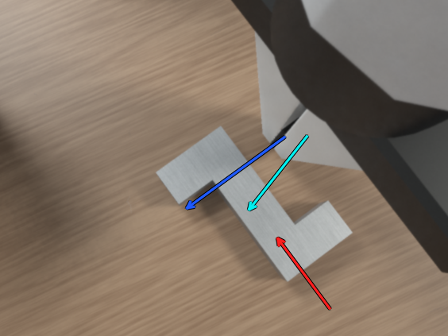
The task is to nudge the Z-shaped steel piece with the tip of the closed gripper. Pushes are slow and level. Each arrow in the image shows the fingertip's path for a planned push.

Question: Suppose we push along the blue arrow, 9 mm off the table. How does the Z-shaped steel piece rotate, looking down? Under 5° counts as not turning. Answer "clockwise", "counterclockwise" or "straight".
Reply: counterclockwise
